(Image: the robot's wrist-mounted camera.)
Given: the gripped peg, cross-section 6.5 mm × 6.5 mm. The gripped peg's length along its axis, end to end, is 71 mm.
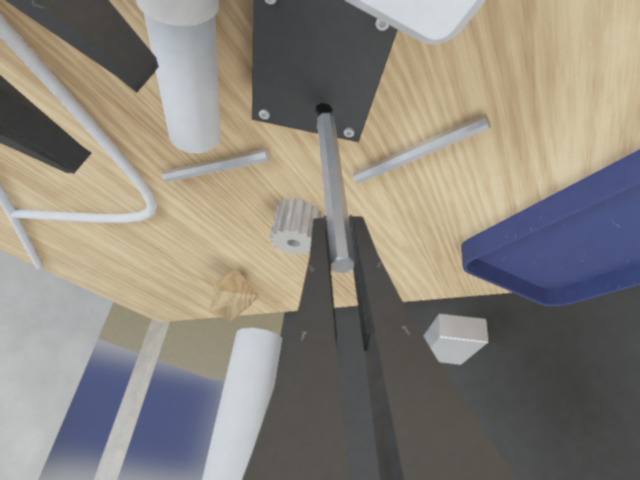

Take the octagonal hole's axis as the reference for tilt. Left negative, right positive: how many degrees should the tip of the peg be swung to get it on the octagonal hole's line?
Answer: 9°
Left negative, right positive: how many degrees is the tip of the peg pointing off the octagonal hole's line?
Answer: -9°
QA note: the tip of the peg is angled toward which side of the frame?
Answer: Left
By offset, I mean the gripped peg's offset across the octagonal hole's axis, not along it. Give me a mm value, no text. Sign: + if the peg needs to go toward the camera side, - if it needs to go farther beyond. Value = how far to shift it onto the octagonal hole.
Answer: -2.3
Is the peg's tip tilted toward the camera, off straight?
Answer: No.
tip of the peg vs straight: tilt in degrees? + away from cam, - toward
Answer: +12°
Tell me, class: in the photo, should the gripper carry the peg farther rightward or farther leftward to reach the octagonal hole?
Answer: It should carry it farther leftward.
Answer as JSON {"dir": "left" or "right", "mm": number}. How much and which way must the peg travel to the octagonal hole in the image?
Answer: {"dir": "left", "mm": 1.4}
